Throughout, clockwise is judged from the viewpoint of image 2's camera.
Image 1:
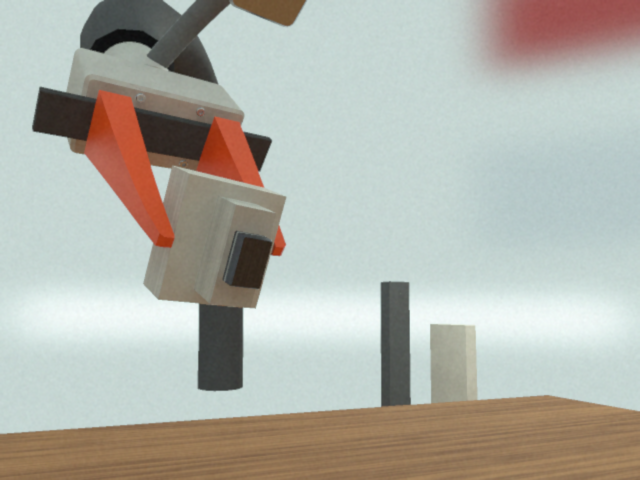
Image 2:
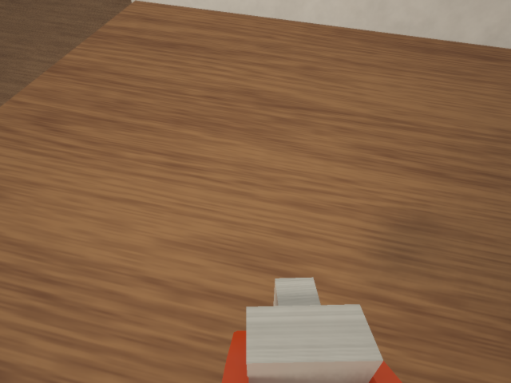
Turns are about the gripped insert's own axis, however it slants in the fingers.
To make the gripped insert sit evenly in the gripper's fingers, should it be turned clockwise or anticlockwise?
clockwise
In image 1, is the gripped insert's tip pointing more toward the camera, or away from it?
toward
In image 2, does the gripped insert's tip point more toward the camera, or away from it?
away
